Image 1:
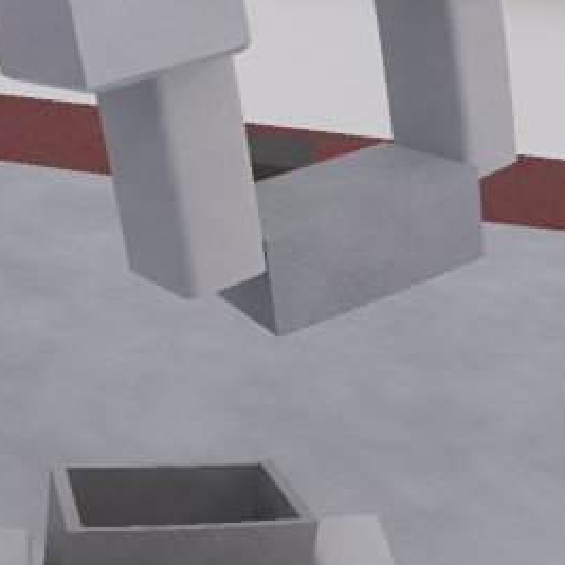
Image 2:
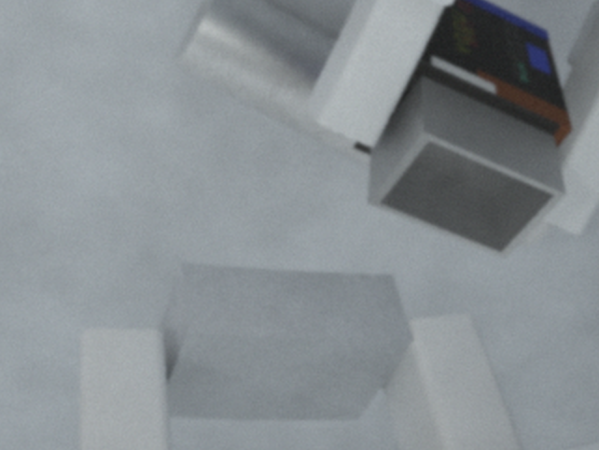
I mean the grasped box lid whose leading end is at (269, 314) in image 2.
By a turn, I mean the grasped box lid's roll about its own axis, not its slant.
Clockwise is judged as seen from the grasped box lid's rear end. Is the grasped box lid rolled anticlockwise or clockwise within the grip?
Clockwise
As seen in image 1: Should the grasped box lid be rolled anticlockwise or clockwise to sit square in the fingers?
Anticlockwise
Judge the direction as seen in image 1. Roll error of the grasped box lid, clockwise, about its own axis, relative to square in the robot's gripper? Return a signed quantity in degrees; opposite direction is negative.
+8
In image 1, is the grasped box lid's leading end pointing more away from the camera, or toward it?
Away
